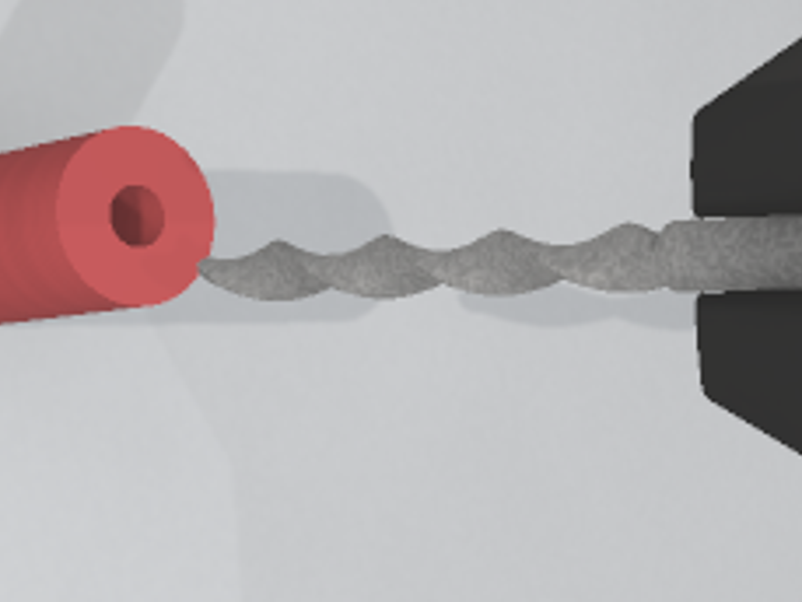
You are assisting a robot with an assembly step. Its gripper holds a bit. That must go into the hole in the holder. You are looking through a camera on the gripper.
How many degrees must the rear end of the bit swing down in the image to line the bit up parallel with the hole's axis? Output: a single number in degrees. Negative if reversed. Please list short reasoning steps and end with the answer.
Leading end at (220, 272)
30 mm back along its center line: (676, 256)
If it were straight, that would be at (623, 217)
The difference has a component of 47.6 px down in the image
At about 23.89 px/mm, that's 47.6 / 23.89 = 2.0 mm
Its rear end leans asin(2.0 / 30) = 4° that way, so its leading end points up in the image
So: -4
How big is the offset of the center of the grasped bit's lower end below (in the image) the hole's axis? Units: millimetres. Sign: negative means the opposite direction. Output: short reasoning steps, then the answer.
Leading end at (220, 272), hole at (137, 216)
Gap along the axis ≈ 7.5 mm
Pushed straight in, it lands at (140, 283)
Its miss has a component of 67.3 px down in the image
Scale that way ≈ 19.2 px/mm
Offset = 67.3 / 19.2 = 3.5 mm
So: 3.5
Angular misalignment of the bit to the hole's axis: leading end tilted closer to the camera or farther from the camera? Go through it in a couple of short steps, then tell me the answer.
If it were straight, the bit would be seen about 34° from end-on
It's seen about 39° from end-on
Its rear end leans 39 - 34 = 5° farther from the camera, so its leading end points closer to the camera
So: closer
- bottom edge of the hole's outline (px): (142, 247)
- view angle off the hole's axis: 32°
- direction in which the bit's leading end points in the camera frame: [-0.76, 0.01, 0.65]
